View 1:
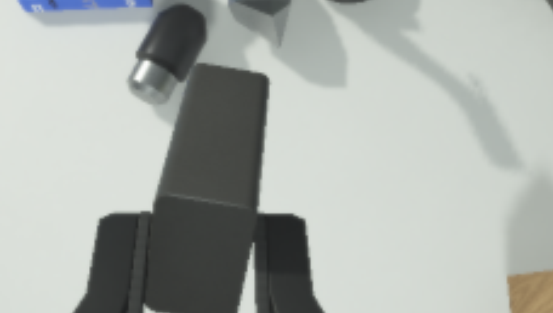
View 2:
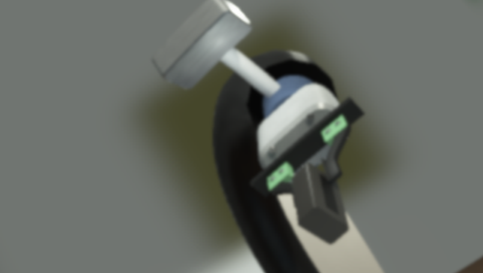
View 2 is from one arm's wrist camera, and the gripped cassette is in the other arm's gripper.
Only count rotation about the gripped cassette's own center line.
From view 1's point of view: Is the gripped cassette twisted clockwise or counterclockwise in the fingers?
Clockwise
